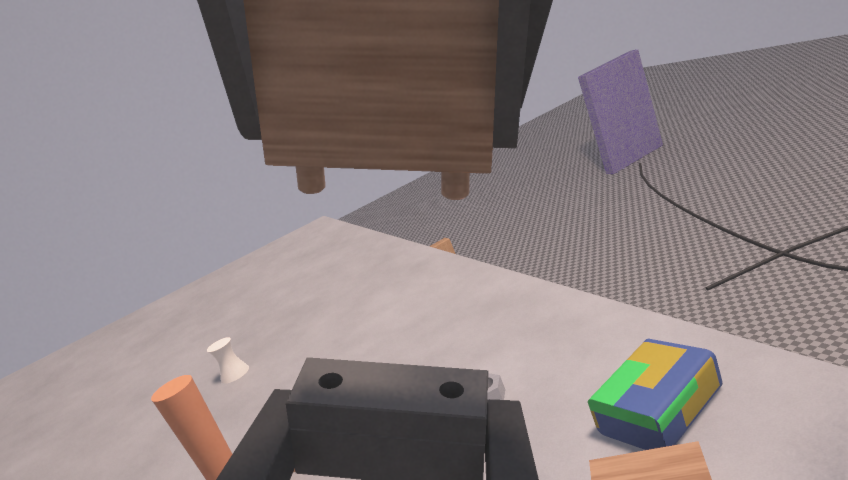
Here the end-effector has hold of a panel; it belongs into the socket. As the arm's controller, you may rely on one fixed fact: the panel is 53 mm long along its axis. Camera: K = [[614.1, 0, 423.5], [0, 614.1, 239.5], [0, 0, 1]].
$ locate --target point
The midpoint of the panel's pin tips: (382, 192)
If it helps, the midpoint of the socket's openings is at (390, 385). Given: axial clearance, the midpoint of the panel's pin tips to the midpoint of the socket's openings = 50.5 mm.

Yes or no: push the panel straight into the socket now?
Yes. It's lined up and straight, so slide it straight in.
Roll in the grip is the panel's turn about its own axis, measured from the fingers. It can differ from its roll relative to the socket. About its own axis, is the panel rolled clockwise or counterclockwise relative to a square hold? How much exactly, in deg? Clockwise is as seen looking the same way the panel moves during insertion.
0 deg
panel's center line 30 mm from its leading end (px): (376, 40)
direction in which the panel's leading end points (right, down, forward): [0.01, 0.89, 0.46]
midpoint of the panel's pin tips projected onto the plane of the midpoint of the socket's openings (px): (390, 385)
